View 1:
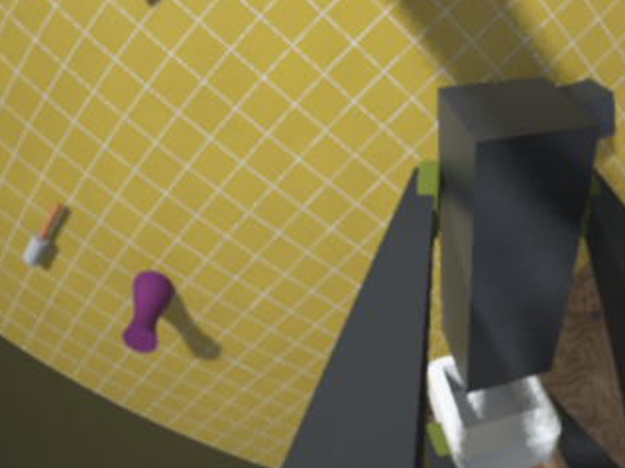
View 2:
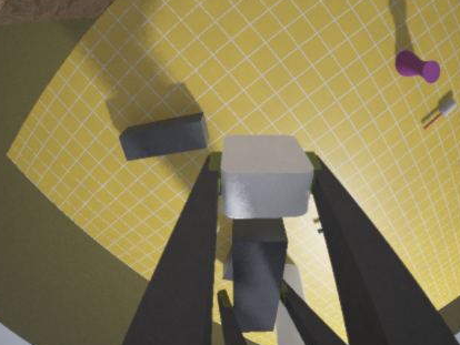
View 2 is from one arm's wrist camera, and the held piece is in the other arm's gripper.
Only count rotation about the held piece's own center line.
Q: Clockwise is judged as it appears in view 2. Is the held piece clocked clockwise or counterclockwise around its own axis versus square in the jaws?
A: clockwise
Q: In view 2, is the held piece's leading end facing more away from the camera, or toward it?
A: toward
